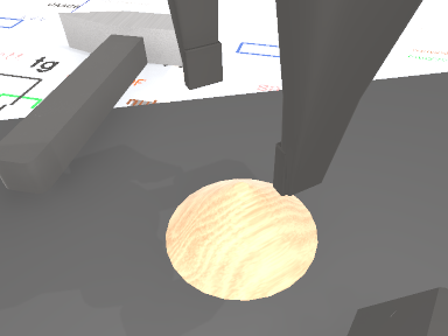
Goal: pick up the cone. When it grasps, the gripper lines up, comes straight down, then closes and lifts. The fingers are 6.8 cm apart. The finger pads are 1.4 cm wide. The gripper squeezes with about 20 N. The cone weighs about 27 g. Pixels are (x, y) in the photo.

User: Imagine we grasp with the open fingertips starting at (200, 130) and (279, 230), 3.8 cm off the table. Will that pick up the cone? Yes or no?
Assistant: No
